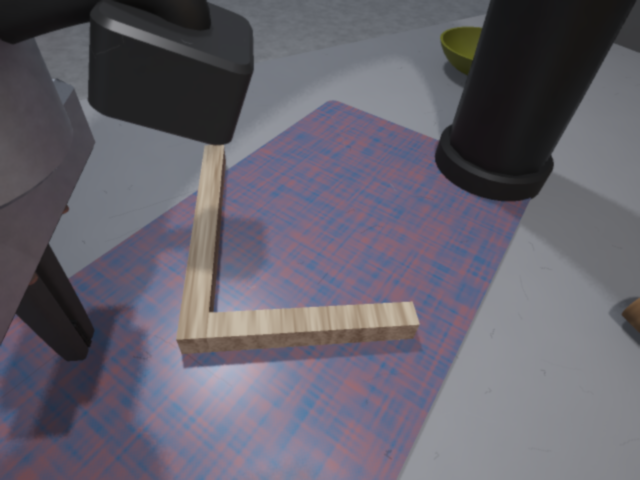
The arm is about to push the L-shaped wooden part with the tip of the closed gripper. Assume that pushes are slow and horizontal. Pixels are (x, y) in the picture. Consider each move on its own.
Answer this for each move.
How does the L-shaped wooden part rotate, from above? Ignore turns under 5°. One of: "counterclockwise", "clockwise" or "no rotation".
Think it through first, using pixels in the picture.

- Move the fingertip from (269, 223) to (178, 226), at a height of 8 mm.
Center of mass: (245, 263)
Looking along the push, its line passes 32 mm right of the center of mass.
Pushing on the right turns it counterclockwise.
Answer: counterclockwise

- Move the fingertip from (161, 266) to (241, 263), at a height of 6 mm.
Center of mass: (245, 263)
Looking along the push, its line passes 2 mm left of the center of mass.
That leaves almost no lever to turn it.
Answer: no rotation

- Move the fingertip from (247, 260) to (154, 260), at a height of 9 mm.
Center of mass: (245, 263)
Looking along the push, its line passes 1 mm right of the center of mass.
That leaves almost no lever to turn it.
Answer: no rotation

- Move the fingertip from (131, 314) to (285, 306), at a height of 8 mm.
Center of mass: (245, 263)
Looking along the push, its line passes 32 mm right of the center of mass.
Pushing on the right turns it counterclockwise.
Answer: counterclockwise

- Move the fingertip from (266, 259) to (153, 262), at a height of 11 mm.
Center of mass: (245, 263)
The line of the push goes through the center of mass.
That leaves almost no lever to turn it.
Answer: no rotation

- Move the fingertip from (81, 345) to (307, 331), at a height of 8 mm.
Center of mass: (245, 263)
Looking along the push, its line passes 49 mm right of the center of mass.
Pushing on the right turns it counterclockwise.
Answer: counterclockwise

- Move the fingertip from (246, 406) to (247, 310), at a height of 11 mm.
Center of mass: (245, 263)
Looking along the push, its line passes 2 mm right of the center of mass.
That leaves almost no lever to turn it.
Answer: no rotation

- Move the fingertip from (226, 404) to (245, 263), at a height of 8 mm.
Center of mass: (245, 263)
Looking along the push, its line passes 1 mm right of the center of mass.
That leaves almost no lever to turn it.
Answer: no rotation
